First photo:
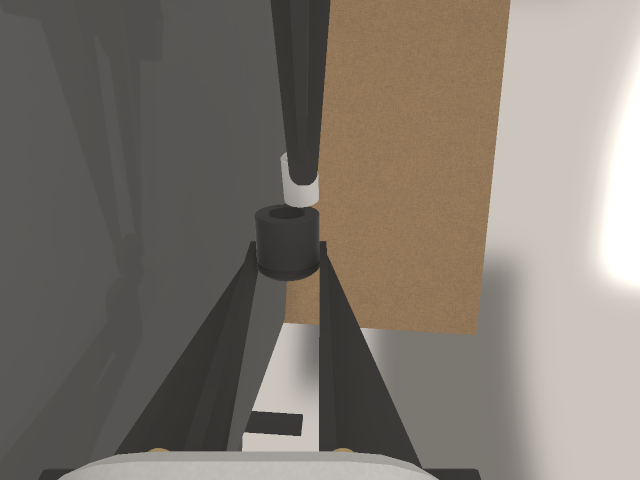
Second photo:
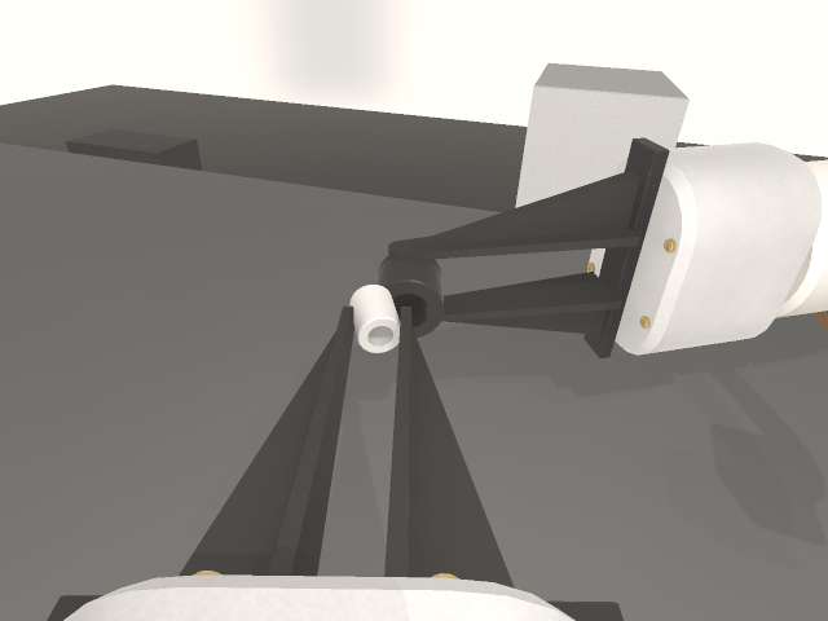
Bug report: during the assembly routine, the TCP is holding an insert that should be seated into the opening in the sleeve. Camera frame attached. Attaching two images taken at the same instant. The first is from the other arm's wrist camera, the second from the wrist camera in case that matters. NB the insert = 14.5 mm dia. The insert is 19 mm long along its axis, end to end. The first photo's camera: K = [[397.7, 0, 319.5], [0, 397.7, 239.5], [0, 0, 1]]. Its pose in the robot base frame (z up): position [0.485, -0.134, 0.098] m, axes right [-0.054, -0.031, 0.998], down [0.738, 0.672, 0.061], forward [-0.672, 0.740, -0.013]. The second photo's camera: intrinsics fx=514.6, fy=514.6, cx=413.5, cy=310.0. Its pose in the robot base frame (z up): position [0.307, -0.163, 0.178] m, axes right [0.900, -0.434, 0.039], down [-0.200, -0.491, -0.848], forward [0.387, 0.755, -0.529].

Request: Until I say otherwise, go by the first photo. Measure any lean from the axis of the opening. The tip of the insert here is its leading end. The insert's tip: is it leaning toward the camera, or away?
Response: away
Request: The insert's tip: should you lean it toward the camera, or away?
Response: toward
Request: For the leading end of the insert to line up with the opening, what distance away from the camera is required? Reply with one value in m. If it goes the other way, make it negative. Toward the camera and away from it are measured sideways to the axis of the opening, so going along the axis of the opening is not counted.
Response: -0.0122
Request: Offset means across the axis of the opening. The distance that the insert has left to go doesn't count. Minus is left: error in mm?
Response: 6.0 mm
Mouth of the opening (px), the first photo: (287,212)
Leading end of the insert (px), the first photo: (301,198)
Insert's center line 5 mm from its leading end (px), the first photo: (301,187)
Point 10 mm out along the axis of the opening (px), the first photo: (286,187)
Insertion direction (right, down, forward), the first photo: [0.00, 0.93, 0.37]
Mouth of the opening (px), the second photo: (408,311)
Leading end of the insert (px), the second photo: (371,302)
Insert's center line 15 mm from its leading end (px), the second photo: (378,329)
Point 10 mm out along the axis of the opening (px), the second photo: (407,328)
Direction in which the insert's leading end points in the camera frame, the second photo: [-0.22, -0.58, 0.78]
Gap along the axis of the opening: 0.0023 m
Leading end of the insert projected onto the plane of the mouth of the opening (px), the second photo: (371,298)
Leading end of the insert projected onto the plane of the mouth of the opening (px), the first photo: (301,203)
